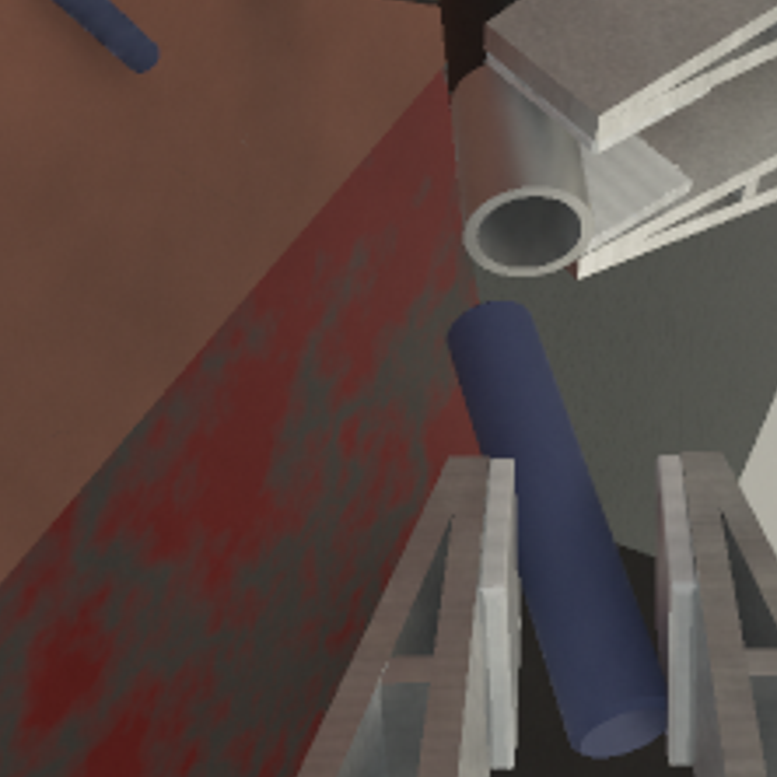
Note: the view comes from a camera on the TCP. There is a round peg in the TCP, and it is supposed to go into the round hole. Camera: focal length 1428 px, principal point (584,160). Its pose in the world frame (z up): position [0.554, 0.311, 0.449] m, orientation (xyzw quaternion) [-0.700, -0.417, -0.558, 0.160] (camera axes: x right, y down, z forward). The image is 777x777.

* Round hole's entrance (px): (529,233)
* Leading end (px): (488,326)
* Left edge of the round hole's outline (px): (477,240)
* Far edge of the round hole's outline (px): (533,267)
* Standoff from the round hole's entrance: 7.6 mm
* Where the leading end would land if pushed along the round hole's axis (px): (481,267)
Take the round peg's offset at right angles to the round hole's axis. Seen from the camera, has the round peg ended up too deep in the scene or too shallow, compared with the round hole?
Too deep
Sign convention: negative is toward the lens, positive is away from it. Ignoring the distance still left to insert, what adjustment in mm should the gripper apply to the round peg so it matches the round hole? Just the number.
-4.1
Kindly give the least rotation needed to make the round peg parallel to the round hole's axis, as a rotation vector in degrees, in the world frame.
[10, 1, -1]
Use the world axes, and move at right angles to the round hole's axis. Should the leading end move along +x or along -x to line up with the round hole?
-x
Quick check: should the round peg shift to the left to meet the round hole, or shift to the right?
It should shift to the right.
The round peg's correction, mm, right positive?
5.1 mm
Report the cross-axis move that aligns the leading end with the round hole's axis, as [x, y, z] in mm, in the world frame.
[-4.2, 2.3, 4.5]
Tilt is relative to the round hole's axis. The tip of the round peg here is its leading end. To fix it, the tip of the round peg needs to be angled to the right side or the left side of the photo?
It needs to be angled to the right side.
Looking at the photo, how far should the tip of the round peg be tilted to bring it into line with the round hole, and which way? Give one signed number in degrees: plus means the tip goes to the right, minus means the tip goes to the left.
9.6°
